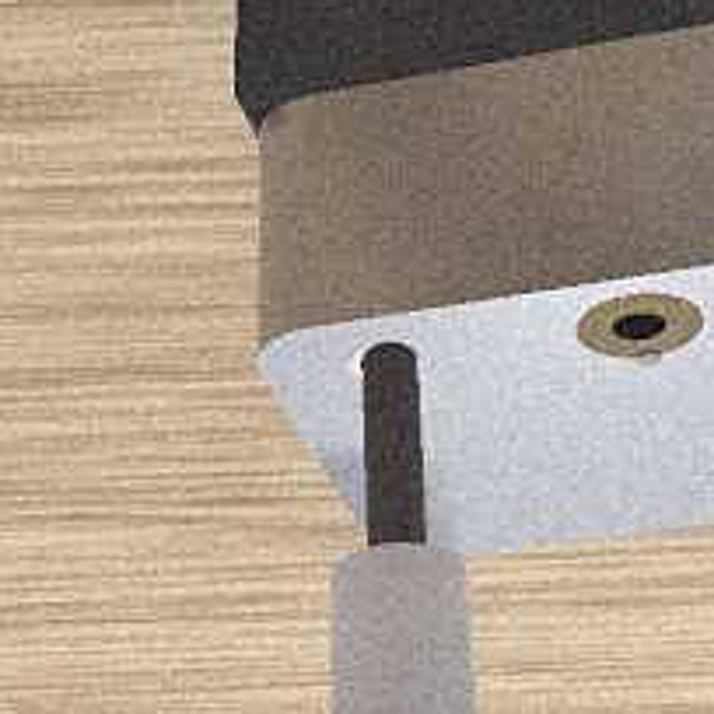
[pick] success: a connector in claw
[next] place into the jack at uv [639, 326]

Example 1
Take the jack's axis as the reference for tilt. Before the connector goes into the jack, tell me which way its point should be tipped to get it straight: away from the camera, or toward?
Toward
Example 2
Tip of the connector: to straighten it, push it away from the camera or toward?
Toward
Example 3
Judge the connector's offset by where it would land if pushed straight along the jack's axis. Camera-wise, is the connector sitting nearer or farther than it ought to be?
nearer
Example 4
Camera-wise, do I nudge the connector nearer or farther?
farther
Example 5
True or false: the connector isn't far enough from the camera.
True
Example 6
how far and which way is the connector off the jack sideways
18.8 mm left
